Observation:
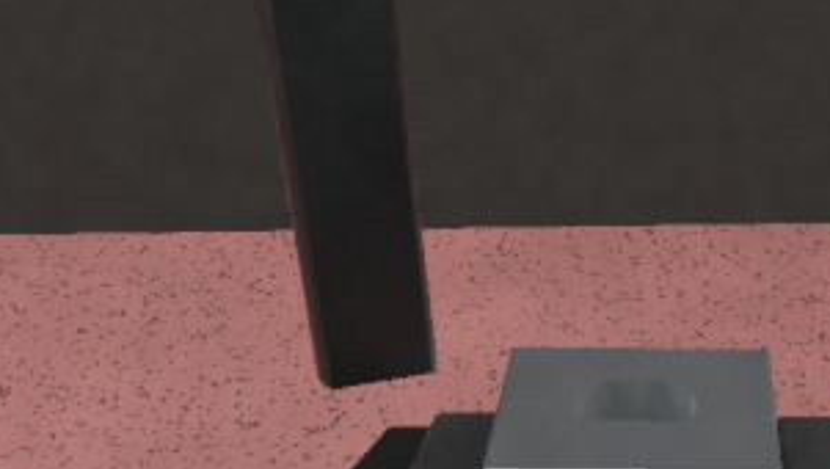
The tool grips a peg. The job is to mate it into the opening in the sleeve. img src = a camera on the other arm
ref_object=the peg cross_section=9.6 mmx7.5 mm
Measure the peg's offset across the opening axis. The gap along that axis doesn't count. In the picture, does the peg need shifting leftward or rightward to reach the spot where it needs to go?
It needs shifting rightward.
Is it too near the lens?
No
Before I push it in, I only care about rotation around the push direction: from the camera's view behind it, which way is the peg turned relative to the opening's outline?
Counterclockwise
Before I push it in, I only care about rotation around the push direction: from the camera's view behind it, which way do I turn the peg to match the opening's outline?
Clockwise
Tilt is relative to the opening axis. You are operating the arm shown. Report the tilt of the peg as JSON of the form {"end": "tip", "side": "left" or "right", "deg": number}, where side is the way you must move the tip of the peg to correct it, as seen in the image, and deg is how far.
{"end": "tip", "side": "left", "deg": 2}
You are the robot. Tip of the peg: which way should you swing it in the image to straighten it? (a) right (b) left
b
